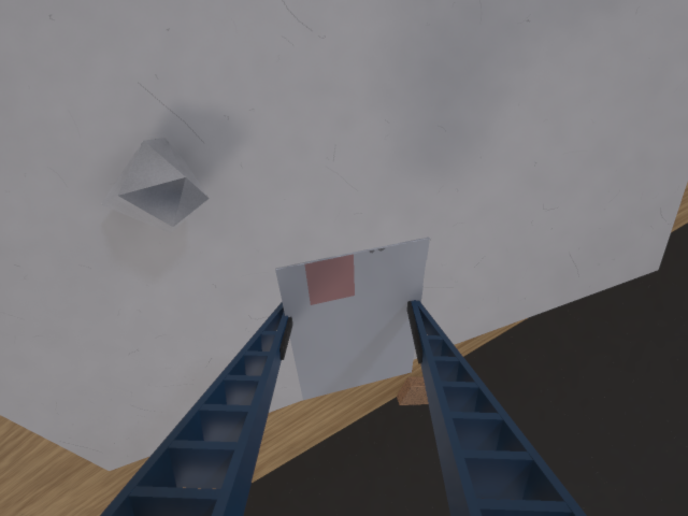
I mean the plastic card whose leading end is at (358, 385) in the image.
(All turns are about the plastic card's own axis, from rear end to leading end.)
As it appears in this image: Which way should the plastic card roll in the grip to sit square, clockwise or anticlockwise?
clockwise
